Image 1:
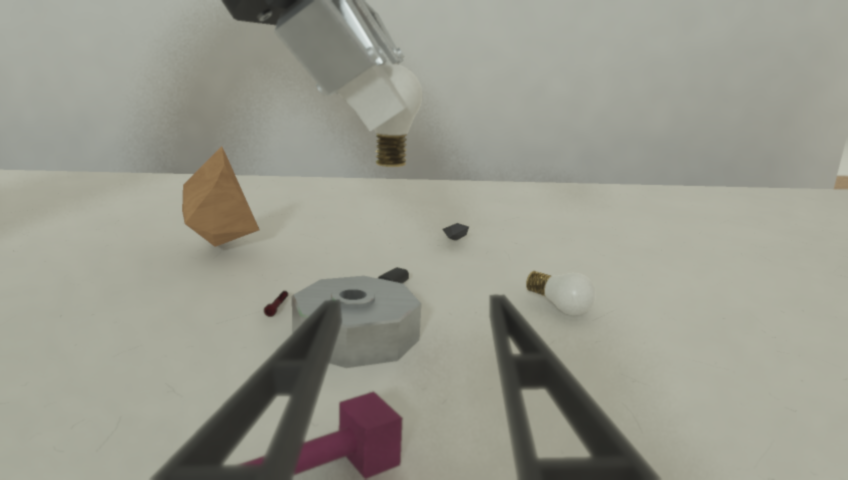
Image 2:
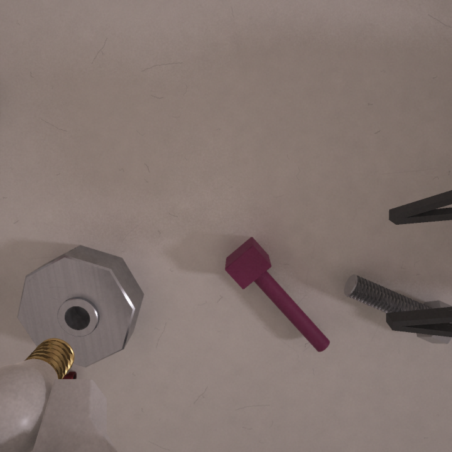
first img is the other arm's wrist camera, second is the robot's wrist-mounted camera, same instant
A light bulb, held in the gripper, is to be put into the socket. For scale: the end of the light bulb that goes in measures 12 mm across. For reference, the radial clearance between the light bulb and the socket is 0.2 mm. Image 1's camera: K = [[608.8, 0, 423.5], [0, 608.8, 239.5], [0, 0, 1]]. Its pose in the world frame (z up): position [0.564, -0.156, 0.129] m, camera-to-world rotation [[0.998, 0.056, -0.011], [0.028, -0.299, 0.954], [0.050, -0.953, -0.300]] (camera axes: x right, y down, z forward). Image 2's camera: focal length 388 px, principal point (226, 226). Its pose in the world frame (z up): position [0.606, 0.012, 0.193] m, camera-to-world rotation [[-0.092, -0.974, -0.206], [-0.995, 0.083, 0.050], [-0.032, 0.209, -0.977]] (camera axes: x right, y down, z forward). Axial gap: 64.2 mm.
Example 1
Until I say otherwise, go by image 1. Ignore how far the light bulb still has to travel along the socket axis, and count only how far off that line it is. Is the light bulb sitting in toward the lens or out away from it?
in

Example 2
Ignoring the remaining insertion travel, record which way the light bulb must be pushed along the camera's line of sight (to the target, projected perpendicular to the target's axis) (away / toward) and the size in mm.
Away, 24.6 mm

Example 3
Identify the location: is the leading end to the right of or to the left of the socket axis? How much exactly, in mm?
right, 14.3 mm

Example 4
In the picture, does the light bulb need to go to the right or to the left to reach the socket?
It needs to go to the left.

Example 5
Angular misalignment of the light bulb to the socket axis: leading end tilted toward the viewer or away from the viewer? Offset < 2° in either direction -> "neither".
neither
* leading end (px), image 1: (391, 164)
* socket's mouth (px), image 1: (353, 294)
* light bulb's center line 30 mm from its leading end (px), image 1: (392, 83)
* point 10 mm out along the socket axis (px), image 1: (353, 273)
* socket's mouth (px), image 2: (77, 318)
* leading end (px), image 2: (56, 354)
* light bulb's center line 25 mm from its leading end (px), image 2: (9, 410)
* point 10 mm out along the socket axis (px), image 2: (68, 327)
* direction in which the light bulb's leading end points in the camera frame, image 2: [0.03, -0.22, 0.97]
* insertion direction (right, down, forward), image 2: [0.03, -0.21, 0.98]
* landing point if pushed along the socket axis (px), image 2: (119, 281)
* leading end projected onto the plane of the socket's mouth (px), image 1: (385, 318)

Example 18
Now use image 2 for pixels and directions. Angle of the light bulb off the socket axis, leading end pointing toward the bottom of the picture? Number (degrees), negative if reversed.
-1
